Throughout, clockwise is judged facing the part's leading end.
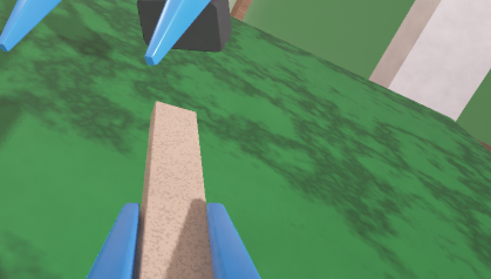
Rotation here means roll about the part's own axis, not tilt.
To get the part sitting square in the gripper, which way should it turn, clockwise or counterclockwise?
Clockwise
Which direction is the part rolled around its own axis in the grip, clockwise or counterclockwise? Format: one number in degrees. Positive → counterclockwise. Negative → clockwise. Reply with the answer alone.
17
